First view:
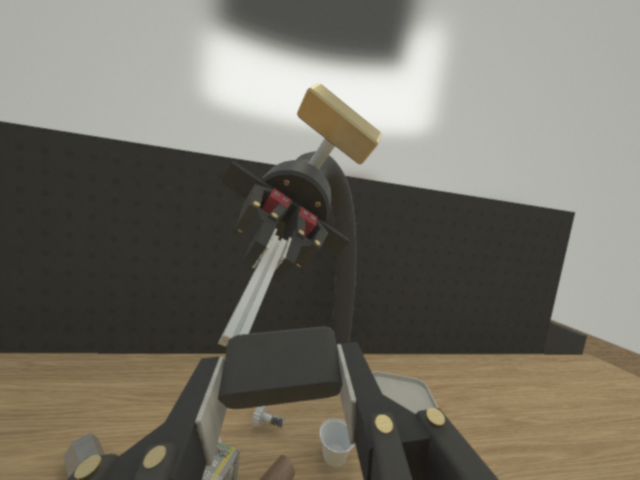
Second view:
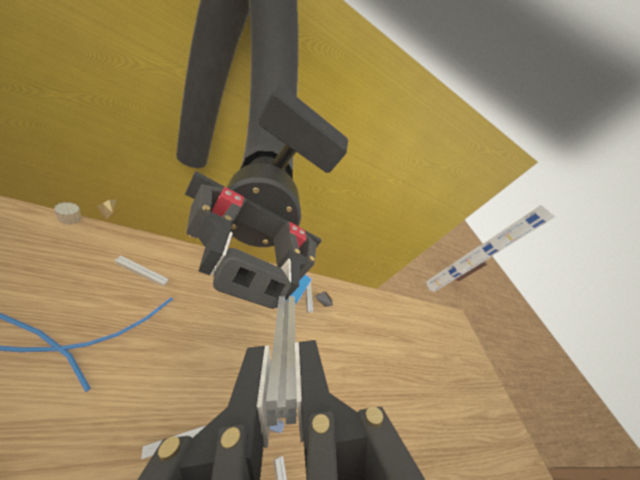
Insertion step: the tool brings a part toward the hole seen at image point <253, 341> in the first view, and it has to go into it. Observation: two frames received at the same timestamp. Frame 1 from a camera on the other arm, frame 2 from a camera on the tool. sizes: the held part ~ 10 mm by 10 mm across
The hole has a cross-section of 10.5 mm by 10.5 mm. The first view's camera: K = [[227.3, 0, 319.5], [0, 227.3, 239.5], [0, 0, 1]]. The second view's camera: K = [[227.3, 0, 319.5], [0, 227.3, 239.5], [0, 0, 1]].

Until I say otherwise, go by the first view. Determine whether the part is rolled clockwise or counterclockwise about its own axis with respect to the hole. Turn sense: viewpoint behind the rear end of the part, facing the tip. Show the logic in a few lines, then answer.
Across its tip, its midline runs from x=220, y=339 to x=240, y=347
Matched to the hole, that would run from x=220, y=341 to x=241, y=345
So it's rolled about 28° counterclockwise
Answer: counterclockwise
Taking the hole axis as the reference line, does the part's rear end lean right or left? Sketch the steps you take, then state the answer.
Tip at x=230, y=343
50 mm back along its center line: x=265, y=267
If it were straight, that would be at x=244, y=262
The difference has a component of 21.7 px right
At about 1.65 px/mm, that's 21.7 / 1.65 = 13.2 mm
Its rear end leans asin(13.2 / 50) = 15° that way, so its tip points left
Answer: right
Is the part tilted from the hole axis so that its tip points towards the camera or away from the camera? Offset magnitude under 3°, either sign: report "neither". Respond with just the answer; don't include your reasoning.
neither
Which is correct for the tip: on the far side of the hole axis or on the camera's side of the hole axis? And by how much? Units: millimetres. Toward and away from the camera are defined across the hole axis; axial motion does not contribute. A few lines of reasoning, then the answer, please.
The first view: tip at x=230, y=343, hole at x=253, y=341
The second view: tip at x=286, y=303, hole at x=274, y=289
Let g be the gap along the axis, d the offset away from the first view's camera, and s the offset to the right in the first view
s ≈ -9.6 mm
In the first view it looks -0.6 mm out along the axis: 0.91 g - 0.4 d - 0.02 s = -0.6
In the second view it looks 11.8 mm out along the axis: 0.47 g + 0.72 d - 0.51 s = 11.8
Solving: g = 2.6 mm, d = 7.9 mm
Answer: far side, 7.9 mm
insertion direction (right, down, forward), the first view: [0.11, 0.68, -0.73]
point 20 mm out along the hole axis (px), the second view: x=281, y=304
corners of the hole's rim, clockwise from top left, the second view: x=271, y=279, x=285, y=284, x=278, y=298, x=263, y=293
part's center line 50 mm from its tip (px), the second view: x=284, y=356
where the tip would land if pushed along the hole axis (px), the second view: x=285, y=301
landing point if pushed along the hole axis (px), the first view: x=229, y=349
